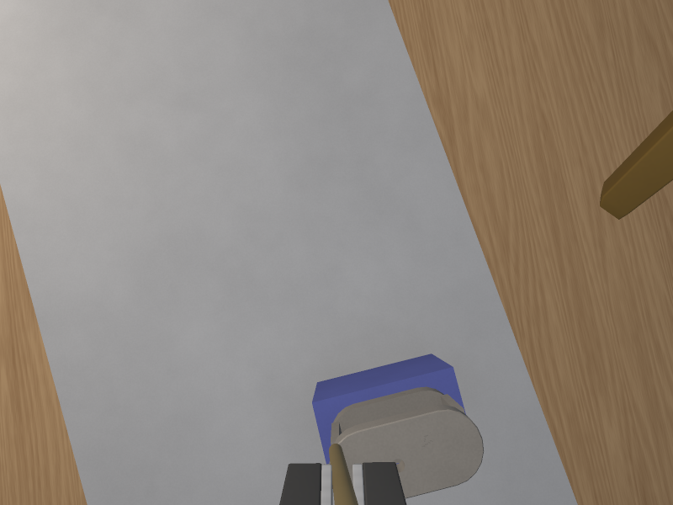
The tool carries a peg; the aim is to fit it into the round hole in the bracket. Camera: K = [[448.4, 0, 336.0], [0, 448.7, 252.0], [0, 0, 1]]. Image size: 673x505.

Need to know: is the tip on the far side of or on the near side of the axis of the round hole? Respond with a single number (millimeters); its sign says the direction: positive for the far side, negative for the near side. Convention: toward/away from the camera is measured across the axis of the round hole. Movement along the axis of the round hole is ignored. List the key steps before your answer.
Tip at [335, 450], round hole at [398, 465]
Gap along the axis ≈ 10.1 mm
Pushed straight in, it lands at [335, 440]
Its miss has a component of 36.4 px to the near side
Scale that way ≈ 3.17 px/mm
Offset = 36.4 / 3.17 = 11.5 mm
So: -11.5
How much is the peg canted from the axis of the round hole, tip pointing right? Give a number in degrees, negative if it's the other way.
-4
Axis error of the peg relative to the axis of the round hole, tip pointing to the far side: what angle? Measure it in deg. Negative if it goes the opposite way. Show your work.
If it were straight, the peg would be seen about 18° from end-on
It's seen about 9° from end-on
Its tail end leans 18 - 9 = 9° to the near side, so its tip points to the far side
So: 9
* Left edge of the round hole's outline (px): [391, 466]
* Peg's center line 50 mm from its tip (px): [343, 491]
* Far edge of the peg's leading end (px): [336, 457]
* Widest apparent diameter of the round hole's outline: 14 px
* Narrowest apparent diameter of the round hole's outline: 13 px
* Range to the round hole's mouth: 16.3 cm
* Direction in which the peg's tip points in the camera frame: [-0.03, 0.26, 0.96]
